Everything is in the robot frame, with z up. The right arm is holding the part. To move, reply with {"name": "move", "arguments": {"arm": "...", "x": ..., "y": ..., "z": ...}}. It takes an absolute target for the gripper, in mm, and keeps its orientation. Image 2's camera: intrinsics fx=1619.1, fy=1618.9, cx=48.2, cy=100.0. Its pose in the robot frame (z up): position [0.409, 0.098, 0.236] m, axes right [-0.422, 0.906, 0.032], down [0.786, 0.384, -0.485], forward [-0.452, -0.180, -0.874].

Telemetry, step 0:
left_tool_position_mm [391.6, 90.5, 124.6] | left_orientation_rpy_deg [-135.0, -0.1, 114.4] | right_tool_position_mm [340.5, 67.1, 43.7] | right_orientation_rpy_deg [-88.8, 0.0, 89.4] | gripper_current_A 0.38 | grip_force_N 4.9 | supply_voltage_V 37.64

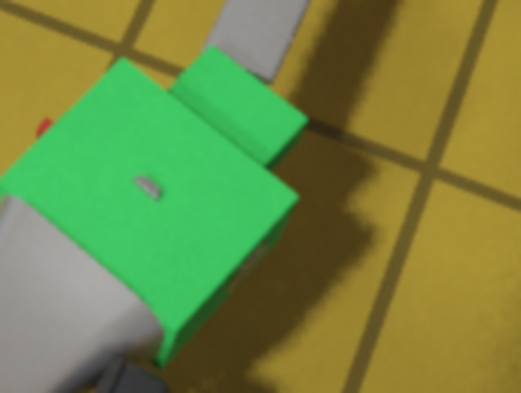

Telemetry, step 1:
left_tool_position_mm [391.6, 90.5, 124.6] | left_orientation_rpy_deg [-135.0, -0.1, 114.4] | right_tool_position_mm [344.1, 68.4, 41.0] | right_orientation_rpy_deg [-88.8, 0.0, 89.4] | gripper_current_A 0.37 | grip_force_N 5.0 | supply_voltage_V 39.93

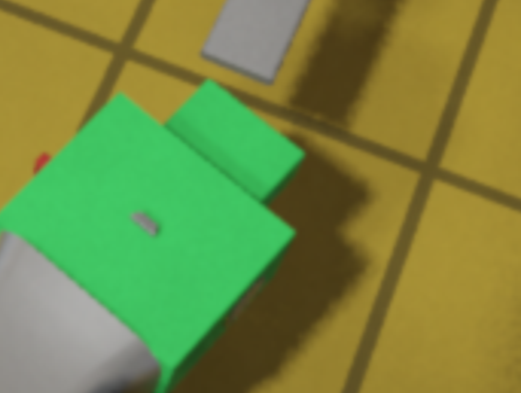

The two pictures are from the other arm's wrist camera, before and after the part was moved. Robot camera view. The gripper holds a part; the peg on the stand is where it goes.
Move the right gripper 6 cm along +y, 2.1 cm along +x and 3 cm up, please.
{"name": "move", "arguments": {"arm": "right", "x": 365.1, "y": 128.4, "z": 71.0}}
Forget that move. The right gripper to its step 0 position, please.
{"name": "move", "arguments": {"arm": "right", "x": 340.5, "y": 67.1, "z": 43.7}}
